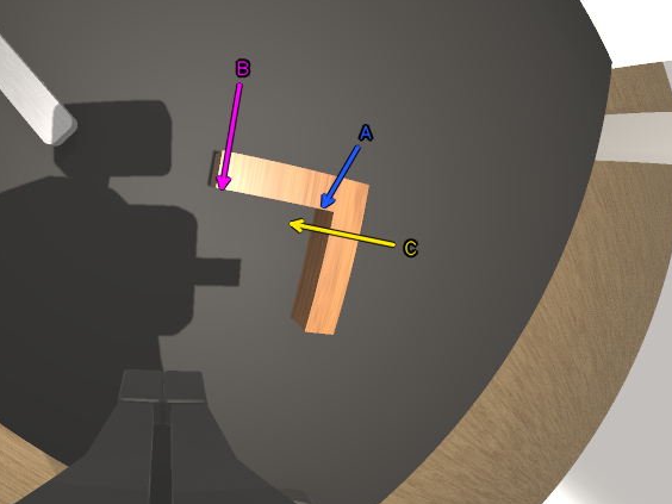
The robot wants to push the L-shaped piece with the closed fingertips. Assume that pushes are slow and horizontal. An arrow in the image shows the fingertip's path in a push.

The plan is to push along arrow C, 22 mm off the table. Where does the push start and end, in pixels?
From (393, 244) to (291, 223)

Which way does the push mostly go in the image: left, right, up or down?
left

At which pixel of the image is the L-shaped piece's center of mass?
(307, 224)

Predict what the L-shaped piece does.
It slides along with almost no turn.
